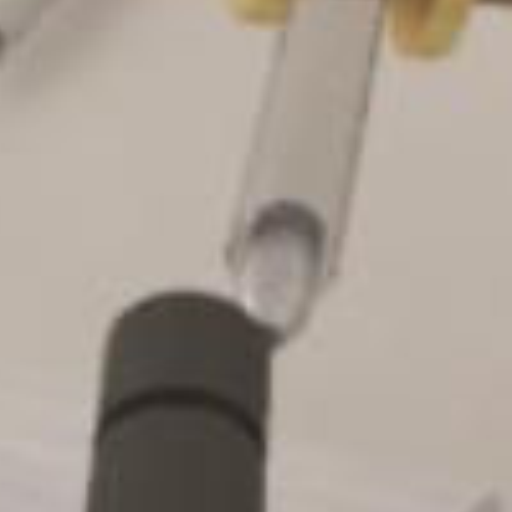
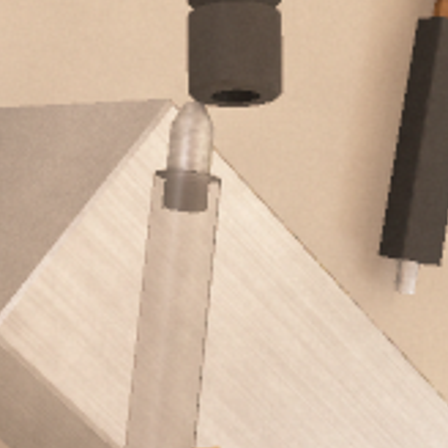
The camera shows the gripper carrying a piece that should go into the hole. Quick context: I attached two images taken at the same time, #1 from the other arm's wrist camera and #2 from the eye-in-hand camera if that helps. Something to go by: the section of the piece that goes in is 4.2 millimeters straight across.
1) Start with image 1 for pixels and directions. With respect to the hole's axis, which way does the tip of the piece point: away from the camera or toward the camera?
Toward
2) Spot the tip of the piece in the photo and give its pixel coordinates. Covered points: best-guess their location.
[265, 337]
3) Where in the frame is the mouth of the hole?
[188, 349]
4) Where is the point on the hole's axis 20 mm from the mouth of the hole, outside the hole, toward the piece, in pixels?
[207, 126]
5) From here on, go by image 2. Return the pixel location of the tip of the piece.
[194, 104]
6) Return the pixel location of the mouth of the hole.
[235, 96]
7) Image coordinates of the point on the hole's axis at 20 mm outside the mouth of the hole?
[238, 306]
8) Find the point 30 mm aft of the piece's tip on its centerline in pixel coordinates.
[162, 425]
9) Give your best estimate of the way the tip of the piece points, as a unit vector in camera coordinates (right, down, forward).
[0.10, -0.98, 0.17]
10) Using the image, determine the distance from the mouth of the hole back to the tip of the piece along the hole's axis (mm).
1 mm
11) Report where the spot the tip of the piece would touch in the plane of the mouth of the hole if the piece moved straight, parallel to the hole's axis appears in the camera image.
[194, 93]
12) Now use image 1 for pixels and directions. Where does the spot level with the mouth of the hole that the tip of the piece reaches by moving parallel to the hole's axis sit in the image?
[265, 350]
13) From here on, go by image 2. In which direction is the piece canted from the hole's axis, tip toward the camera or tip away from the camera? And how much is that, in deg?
Toward, 1°
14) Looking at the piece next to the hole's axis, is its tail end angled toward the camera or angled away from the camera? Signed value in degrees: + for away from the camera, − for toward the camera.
1
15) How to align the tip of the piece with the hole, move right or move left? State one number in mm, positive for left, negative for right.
-4
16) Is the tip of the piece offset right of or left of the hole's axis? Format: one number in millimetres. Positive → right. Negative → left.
-4
